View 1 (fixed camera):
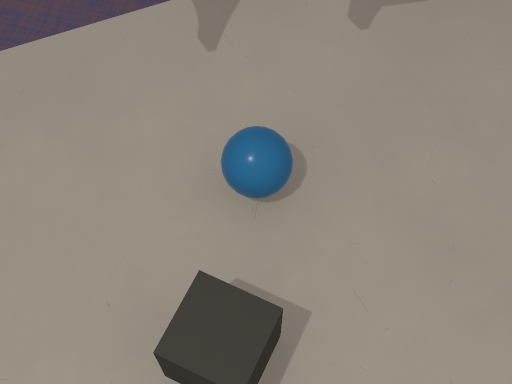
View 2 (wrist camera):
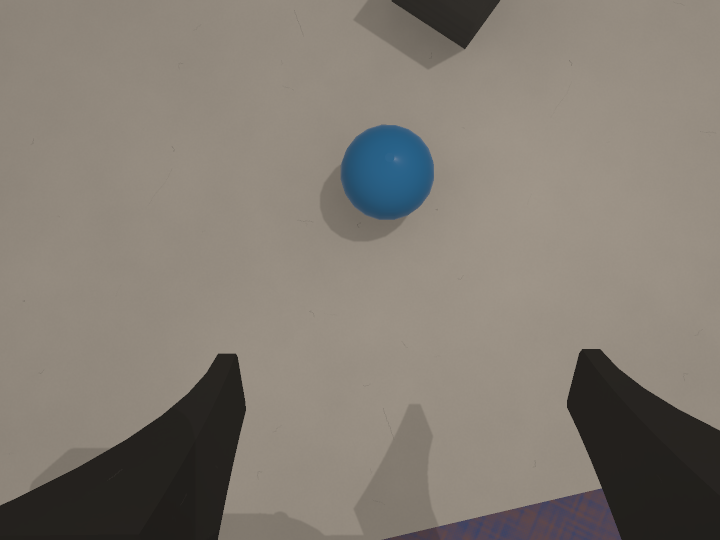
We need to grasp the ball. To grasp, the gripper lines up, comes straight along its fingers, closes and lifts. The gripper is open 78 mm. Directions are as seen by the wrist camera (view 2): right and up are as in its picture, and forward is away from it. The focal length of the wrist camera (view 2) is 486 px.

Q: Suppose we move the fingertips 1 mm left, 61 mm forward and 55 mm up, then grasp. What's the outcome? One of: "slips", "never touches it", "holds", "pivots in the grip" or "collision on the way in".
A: holds
